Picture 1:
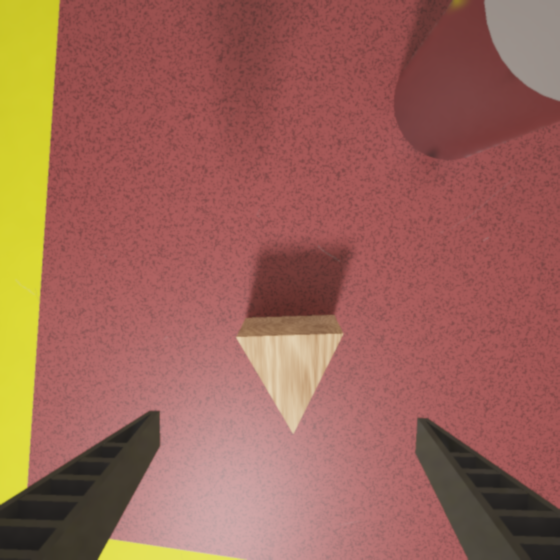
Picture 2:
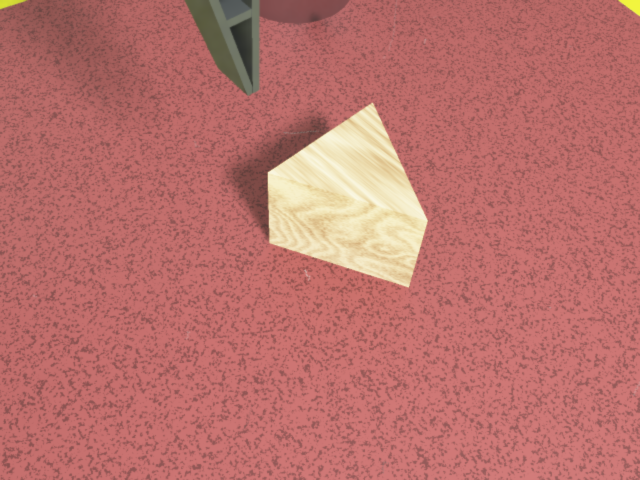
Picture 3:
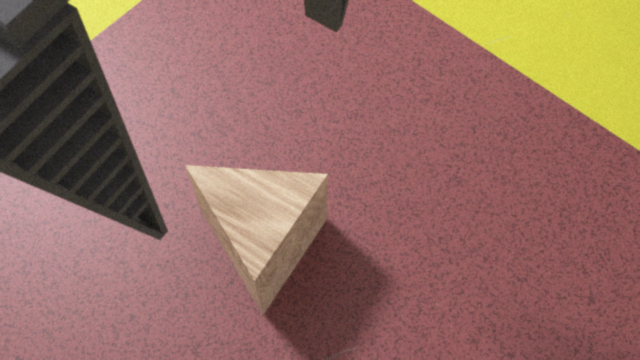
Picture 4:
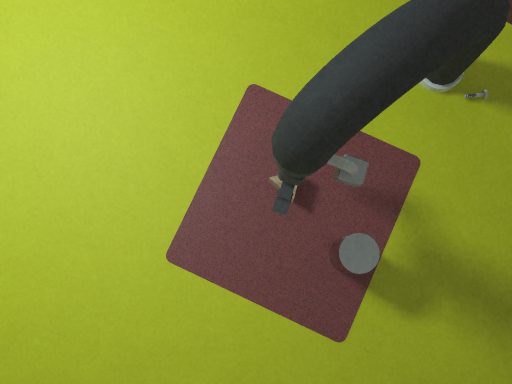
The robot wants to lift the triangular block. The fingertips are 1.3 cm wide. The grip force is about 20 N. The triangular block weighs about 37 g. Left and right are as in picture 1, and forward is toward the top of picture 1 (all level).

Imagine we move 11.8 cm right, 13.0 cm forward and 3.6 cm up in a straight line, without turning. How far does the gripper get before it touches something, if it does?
All the way
